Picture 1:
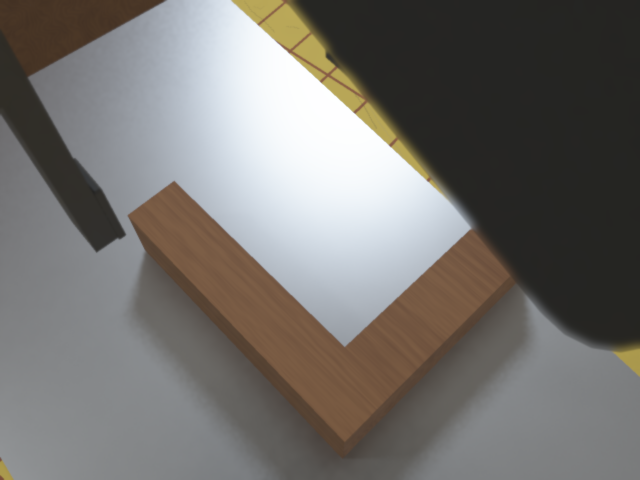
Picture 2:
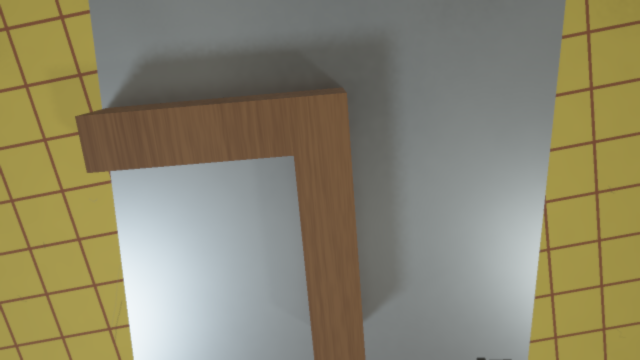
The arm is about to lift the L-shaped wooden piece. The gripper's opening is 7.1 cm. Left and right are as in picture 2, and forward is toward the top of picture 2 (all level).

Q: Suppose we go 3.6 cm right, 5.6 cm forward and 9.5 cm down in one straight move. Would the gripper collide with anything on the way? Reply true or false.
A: false
